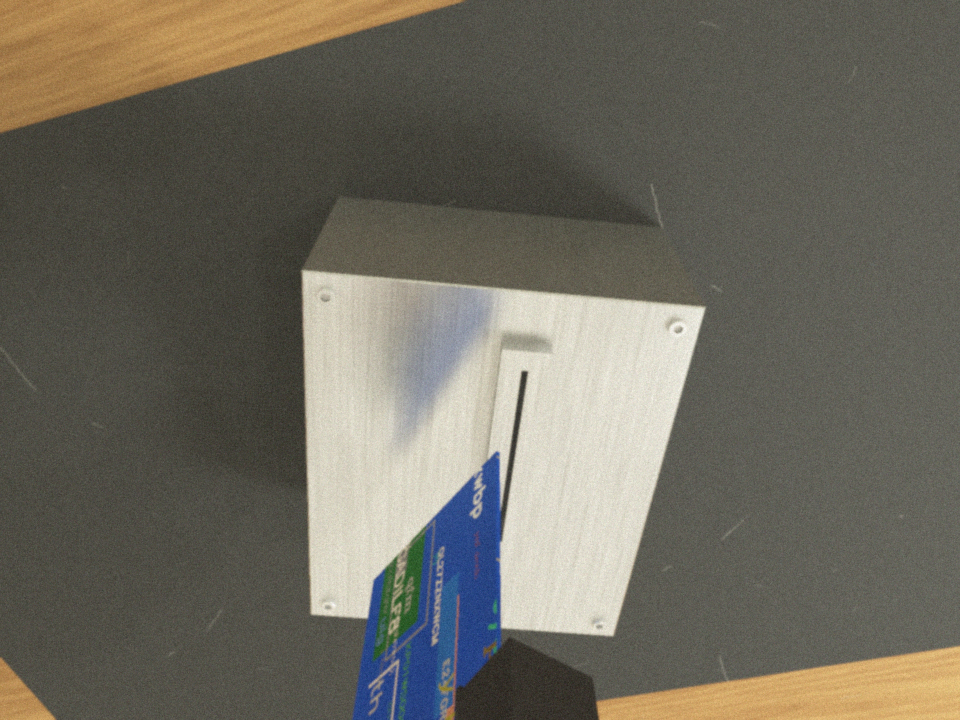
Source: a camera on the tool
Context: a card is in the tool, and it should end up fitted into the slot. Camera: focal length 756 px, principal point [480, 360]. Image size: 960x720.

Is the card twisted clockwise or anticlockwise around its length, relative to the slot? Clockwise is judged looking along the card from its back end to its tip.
clockwise
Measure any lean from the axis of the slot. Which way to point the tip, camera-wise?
Away from the camera.
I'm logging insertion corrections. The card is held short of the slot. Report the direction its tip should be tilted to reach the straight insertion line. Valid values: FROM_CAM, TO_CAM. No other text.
FROM_CAM
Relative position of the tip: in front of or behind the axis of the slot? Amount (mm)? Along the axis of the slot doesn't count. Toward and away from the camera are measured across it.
0 mm
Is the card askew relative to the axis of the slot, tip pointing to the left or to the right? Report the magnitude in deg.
0°
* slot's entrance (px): [511, 462]
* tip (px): [431, 520]
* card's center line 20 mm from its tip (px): [424, 597]
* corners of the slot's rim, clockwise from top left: [521, 372], [528, 373], [502, 540], [496, 539]
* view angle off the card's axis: 51°
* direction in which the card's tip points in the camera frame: [0.02, -0.62, 0.78]
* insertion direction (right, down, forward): [0.01, -0.52, 0.86]
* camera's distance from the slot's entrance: 19.2 cm
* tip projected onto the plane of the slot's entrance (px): [436, 459]
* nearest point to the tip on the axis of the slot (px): [513, 523]
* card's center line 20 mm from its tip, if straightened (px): [425, 589]
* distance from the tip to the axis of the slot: 19 mm
